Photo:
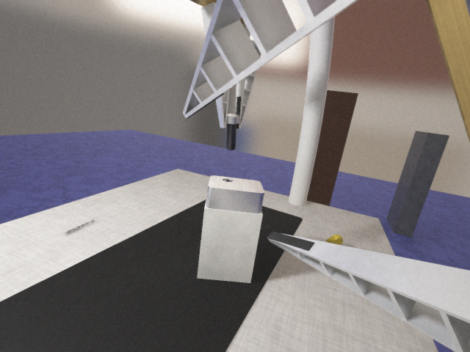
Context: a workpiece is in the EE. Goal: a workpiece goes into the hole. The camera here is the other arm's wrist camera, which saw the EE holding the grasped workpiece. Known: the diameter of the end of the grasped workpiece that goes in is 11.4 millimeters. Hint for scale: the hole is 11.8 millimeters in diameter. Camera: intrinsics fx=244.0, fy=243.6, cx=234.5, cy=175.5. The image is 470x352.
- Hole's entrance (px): (227, 180)
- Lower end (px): (230, 149)
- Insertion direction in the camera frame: [-0.13, 0.95, 0.27]
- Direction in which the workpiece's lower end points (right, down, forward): [-0.05, 0.92, 0.40]
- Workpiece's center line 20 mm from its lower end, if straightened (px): (232, 133)
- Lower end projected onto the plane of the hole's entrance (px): (226, 180)

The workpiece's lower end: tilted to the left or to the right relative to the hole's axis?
Right

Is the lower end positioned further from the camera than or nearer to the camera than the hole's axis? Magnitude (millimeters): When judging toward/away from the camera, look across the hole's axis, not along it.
Can't tell exactly from this view: somewhere between 16 mm nearer and 3 mm further. A closer look or another angle would help.
